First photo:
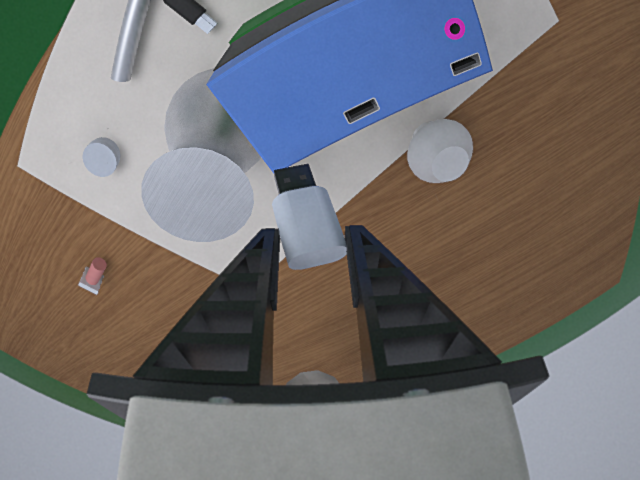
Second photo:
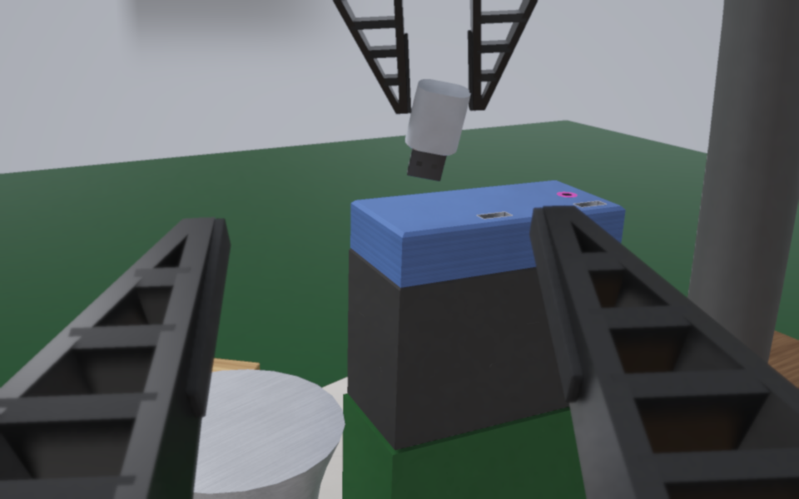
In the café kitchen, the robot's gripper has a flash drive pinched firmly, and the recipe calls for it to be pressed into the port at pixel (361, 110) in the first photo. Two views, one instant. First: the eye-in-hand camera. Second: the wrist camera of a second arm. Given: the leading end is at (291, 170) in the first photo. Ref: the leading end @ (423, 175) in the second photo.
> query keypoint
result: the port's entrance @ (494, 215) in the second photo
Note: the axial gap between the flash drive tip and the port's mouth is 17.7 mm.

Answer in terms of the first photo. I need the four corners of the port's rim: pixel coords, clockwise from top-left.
(343, 112), (374, 98), (379, 108), (349, 123)

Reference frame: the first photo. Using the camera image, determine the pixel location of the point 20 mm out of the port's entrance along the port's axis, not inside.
(375, 133)

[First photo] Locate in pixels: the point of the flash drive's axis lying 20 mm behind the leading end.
(306, 218)

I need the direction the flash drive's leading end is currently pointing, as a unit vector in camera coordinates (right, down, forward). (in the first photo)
[-0.27, -0.84, 0.46]

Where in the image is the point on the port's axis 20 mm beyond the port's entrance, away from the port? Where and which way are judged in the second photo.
(498, 163)

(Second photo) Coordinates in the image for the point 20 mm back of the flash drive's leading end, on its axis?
(435, 125)

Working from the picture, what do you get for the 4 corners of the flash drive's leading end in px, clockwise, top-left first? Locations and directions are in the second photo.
(407, 169), (440, 175), (440, 182), (406, 175)

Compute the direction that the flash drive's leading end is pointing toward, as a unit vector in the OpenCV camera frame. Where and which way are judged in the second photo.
[-0.18, 0.79, 0.59]

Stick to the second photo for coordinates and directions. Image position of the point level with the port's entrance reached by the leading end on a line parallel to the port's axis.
(421, 223)

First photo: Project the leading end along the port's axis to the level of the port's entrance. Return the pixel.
(289, 146)

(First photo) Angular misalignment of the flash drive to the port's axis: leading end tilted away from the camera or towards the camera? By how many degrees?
19° towards

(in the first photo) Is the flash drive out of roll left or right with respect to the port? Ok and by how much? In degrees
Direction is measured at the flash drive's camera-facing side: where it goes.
27° right

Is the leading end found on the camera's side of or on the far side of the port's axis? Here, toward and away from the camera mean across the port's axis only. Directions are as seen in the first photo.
far side

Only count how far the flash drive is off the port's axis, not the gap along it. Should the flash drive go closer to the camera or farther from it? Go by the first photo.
Closer

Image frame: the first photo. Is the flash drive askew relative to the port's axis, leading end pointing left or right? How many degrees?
4° left

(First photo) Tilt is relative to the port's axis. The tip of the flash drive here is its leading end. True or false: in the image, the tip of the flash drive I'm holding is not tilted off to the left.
False

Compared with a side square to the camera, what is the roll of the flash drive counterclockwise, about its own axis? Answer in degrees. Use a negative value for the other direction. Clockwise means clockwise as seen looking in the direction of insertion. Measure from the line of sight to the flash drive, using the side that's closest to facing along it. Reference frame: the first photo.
-10

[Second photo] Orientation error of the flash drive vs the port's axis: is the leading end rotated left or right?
left

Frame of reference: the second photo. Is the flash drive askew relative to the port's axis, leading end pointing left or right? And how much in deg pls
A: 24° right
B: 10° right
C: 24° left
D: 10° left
D
